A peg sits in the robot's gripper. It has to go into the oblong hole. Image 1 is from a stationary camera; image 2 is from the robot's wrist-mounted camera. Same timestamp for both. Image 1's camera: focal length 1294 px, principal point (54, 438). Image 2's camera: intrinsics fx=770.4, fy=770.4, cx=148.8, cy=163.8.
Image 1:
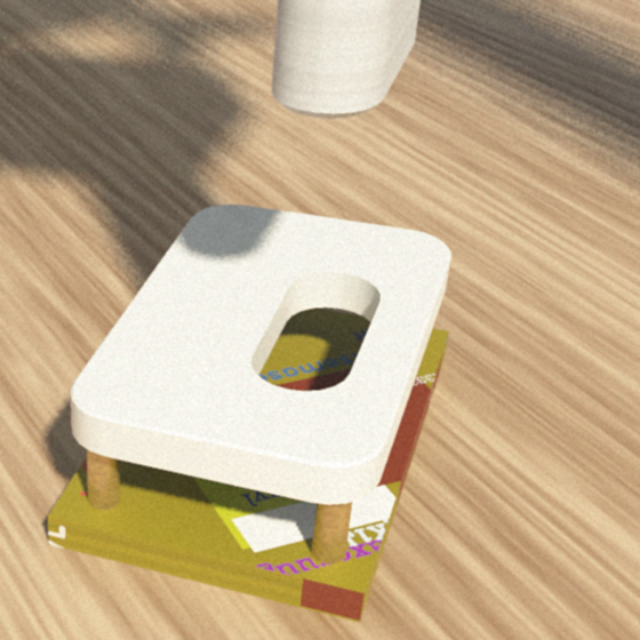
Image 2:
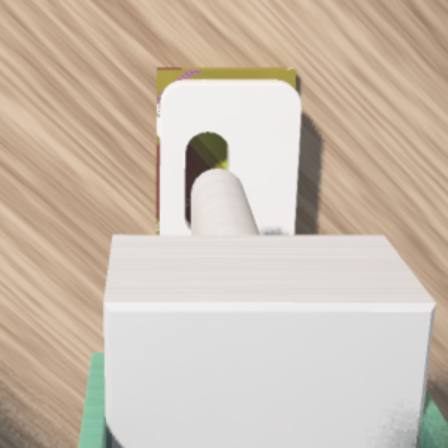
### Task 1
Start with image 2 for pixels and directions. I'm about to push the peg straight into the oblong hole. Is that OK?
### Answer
Yes. It's lined up and straight, so guide it straight in.

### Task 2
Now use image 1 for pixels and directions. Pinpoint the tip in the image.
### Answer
(345, 72)

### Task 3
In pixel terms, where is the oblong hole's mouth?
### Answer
(318, 327)

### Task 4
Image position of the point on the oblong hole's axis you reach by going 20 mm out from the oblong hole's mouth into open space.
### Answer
(330, 212)

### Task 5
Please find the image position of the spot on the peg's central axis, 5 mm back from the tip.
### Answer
(348, 36)

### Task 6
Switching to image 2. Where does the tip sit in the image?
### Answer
(216, 229)

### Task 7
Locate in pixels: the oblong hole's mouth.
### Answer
(206, 185)

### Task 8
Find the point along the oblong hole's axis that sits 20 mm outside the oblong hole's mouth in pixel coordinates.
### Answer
(211, 204)

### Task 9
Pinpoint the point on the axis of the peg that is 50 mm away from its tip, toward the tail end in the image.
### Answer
(233, 309)

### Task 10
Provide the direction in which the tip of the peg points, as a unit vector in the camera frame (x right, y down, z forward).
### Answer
[0.01, -0.28, 0.96]

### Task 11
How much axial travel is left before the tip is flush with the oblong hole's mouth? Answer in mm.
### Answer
41.5 mm

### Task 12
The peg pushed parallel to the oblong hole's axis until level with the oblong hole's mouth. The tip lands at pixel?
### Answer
(206, 185)

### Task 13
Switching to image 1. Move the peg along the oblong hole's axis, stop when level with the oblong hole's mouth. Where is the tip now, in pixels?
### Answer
(318, 327)
